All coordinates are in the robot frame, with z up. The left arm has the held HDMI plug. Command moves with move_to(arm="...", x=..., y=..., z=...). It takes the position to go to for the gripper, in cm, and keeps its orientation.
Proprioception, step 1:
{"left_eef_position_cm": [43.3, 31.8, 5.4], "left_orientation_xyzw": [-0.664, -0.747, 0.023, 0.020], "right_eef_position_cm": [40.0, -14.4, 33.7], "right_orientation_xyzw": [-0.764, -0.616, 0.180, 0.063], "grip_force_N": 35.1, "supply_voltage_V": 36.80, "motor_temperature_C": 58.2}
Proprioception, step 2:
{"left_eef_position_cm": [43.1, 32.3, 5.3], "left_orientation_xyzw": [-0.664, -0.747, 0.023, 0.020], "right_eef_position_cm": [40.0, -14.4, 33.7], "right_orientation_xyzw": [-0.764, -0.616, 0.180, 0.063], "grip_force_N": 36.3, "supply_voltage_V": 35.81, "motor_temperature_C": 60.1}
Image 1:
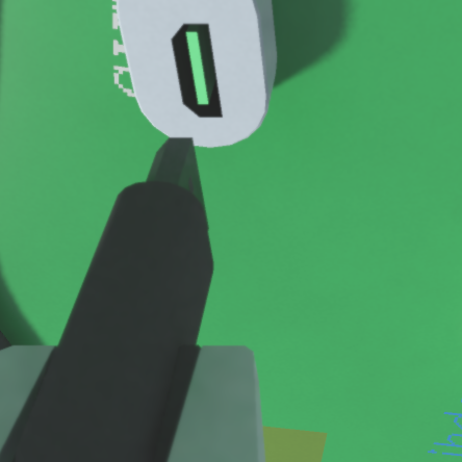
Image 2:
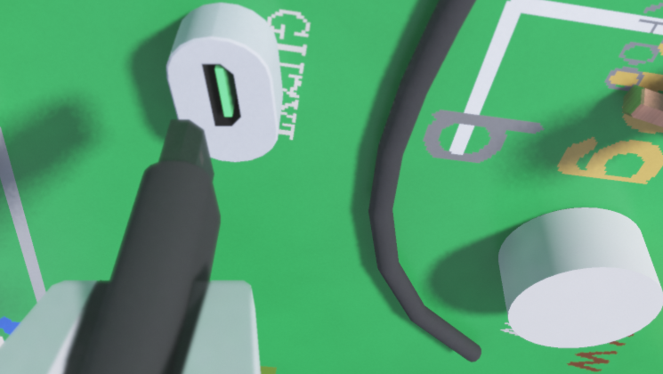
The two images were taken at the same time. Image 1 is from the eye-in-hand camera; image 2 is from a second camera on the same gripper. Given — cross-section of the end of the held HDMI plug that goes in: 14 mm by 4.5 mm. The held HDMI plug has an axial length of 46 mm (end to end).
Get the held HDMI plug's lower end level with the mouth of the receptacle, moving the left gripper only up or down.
move_to(arm="left", x=43.1, y=32.3, z=3.5)
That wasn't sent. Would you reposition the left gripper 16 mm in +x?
move_to(arm="left", x=44.7, y=32.3, z=5.3)
